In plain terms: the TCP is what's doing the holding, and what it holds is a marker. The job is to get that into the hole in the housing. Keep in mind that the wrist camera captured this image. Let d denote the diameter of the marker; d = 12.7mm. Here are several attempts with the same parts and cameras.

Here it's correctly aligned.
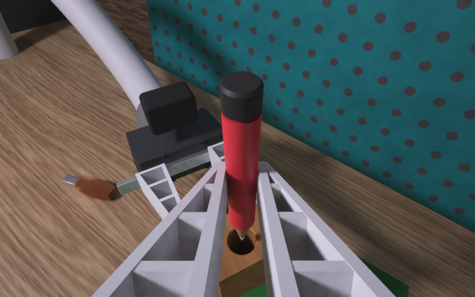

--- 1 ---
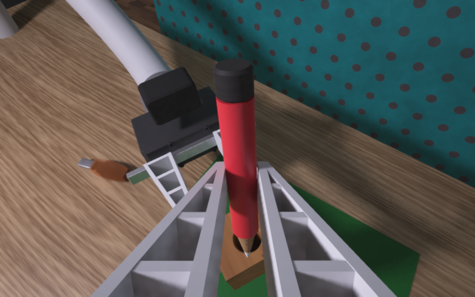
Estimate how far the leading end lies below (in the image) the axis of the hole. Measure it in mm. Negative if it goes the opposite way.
11
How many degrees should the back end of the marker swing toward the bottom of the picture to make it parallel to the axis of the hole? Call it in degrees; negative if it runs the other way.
20

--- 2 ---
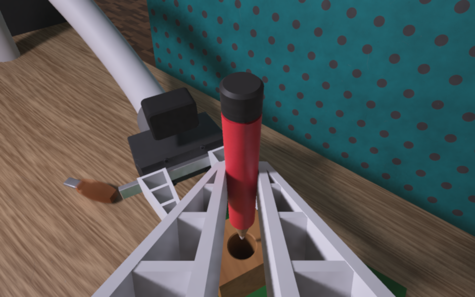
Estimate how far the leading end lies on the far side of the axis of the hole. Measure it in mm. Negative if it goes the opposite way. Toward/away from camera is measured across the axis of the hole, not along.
1
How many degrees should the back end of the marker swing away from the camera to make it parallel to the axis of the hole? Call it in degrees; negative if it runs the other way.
1

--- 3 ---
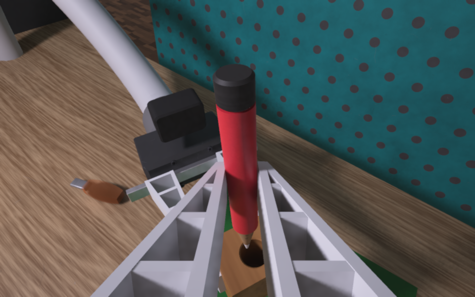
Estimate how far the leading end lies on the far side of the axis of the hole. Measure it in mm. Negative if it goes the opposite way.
0
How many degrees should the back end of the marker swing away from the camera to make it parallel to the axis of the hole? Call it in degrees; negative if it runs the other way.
-7

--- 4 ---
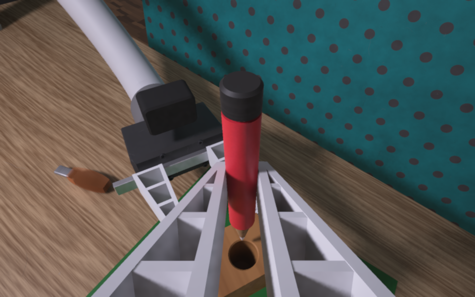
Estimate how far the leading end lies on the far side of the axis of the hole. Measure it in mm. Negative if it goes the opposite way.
6
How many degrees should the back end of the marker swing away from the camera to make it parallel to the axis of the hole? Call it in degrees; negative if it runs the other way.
-4

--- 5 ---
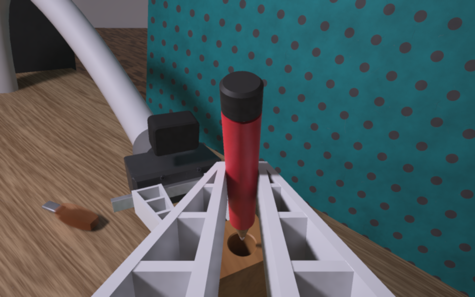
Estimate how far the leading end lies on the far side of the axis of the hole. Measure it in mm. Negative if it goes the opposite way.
-2
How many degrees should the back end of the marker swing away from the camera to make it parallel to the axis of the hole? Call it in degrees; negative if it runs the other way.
15

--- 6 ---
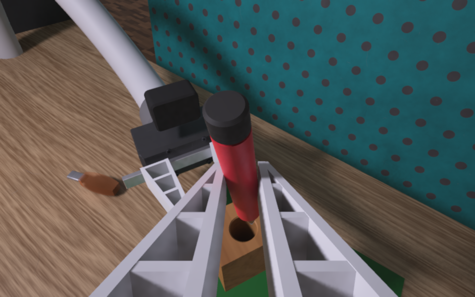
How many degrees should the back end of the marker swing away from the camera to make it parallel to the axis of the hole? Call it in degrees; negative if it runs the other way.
10
